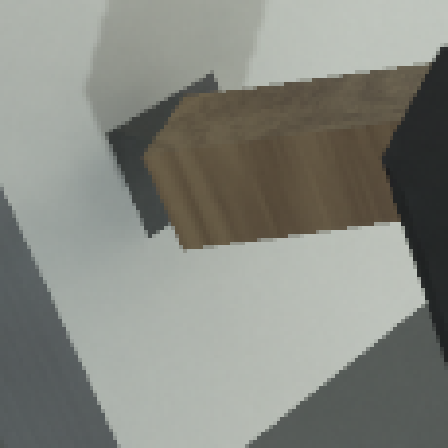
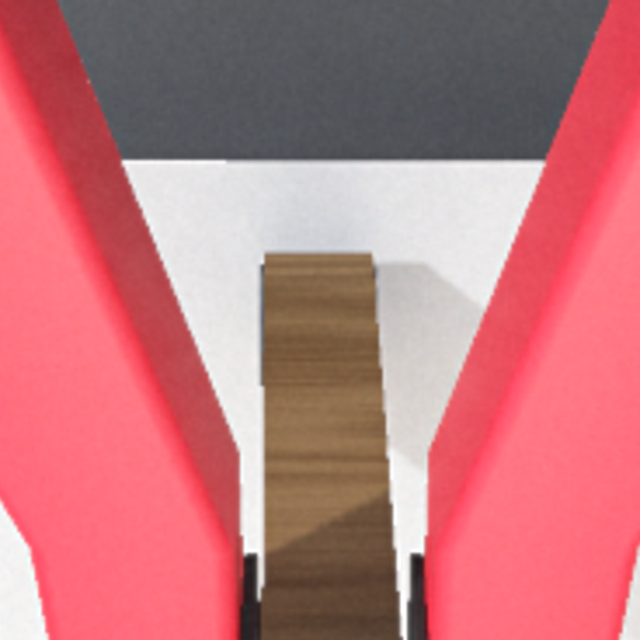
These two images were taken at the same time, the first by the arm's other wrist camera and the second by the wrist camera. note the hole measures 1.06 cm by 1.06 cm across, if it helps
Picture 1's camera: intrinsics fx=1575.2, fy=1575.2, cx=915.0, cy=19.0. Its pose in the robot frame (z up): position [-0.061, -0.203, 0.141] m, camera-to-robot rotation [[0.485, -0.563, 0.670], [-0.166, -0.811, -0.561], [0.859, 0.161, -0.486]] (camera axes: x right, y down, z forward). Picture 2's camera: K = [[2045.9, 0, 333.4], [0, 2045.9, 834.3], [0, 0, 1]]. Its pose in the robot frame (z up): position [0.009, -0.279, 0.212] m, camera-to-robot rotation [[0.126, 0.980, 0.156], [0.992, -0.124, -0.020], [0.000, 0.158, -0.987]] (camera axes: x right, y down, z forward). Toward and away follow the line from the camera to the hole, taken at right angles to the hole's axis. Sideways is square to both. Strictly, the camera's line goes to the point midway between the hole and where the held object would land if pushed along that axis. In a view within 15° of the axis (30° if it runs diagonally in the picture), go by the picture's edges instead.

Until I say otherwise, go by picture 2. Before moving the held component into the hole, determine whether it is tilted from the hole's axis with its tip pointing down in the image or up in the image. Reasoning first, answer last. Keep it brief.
Tip at [318, 301]
30 mm back along its center line: [324, 486]
If it were straight, that would be at [315, 261]
The difference has a component of 220.9 px down in the image
At about 13.45 px/mm, that's 220.9 / 13.45 = 16.4 mm
Its back end leans asin(16.4 / 30) = 33° that way, so its tip points up in the image
Answer: Up

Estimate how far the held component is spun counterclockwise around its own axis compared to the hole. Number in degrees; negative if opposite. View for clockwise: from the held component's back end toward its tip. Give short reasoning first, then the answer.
Across its tip, its midline runs from [265, 302] to [371, 301]
Matched to the hole, that would run from [265, 301] to [371, 301]
So it's rolled about 0°
Answer: 0

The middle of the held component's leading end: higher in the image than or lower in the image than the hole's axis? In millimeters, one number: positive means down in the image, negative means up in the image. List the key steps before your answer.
Tip at [318, 301], hole at [318, 326]
Gap along the axis ≈ 2.8 mm
Pushed straight in, it lands at [318, 305]
Its miss has a component of 21.1 px up in the image
Scale that way ≈ 11.4 px/mm
Offset = 21.1 / 11.4 = 1.9 mm
Answer: -1.9

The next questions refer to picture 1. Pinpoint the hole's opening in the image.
[181, 154]

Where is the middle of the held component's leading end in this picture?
[183, 172]

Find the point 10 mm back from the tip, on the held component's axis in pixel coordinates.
[300, 156]

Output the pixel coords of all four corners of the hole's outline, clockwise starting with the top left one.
[105, 133], [213, 71], [249, 173], [148, 238]

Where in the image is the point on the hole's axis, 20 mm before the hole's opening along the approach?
[339, 204]

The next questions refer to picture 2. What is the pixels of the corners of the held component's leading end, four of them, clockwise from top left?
[264, 252], [372, 252], [370, 349], [265, 350]

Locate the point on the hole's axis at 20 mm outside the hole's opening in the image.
[316, 304]

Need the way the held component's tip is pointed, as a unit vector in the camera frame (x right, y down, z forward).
[-0.02, -0.67, 0.74]

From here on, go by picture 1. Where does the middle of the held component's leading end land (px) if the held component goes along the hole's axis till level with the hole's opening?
[162, 165]

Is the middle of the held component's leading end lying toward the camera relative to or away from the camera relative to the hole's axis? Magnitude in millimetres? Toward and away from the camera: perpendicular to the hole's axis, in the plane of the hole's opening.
1.2 mm toward

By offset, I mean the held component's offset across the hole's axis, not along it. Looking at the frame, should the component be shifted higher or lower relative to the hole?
Higher

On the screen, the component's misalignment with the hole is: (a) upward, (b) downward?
(b) downward
